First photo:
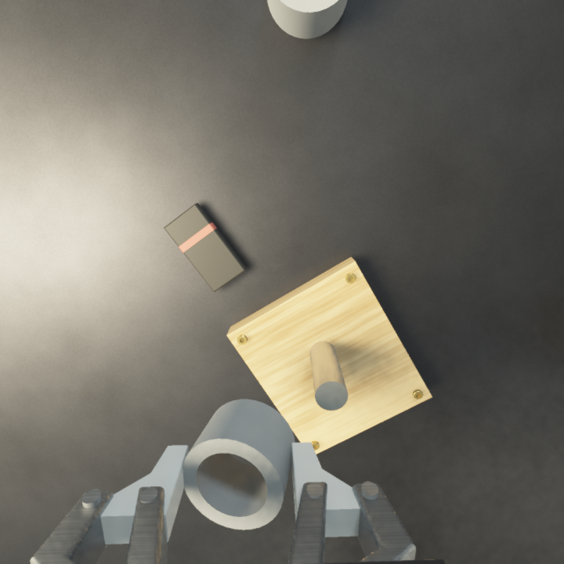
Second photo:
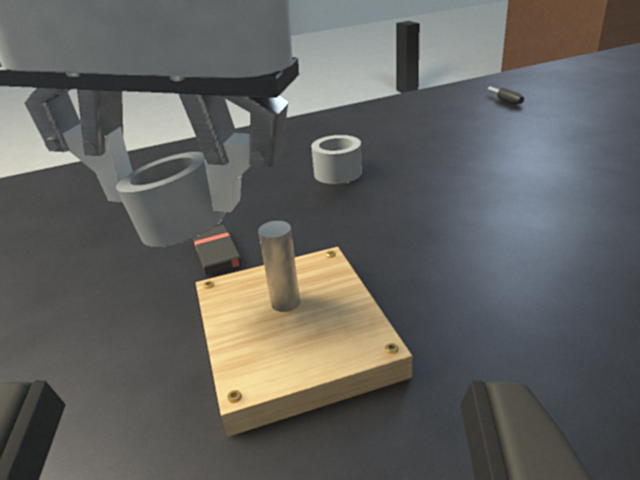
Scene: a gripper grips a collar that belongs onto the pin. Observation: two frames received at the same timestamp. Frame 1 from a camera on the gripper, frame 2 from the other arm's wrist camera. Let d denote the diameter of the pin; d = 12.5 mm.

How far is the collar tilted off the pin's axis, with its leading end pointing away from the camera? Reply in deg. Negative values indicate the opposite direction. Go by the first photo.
1
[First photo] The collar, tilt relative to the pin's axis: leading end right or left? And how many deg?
right, 10°
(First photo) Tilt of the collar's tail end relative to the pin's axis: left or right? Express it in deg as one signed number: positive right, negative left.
-10
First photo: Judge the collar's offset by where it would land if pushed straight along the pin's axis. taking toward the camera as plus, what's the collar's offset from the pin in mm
-12.2 mm
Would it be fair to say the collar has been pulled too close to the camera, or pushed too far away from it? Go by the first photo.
pushed
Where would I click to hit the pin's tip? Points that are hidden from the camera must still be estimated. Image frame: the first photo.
(331, 396)
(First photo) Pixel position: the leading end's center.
(251, 438)
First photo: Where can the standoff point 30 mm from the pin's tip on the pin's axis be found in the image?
(343, 454)
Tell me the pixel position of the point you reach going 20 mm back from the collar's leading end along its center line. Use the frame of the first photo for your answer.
(232, 482)
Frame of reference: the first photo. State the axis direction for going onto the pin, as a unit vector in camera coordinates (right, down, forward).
[0.02, -0.25, 0.97]
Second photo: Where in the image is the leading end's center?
(184, 223)
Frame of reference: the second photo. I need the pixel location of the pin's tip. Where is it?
(274, 229)
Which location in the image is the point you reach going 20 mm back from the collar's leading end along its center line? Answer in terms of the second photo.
(163, 174)
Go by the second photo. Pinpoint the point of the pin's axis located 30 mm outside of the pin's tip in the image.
(263, 156)
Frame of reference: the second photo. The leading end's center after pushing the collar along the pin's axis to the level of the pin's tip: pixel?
(189, 242)
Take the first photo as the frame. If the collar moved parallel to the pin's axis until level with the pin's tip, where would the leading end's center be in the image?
(253, 424)
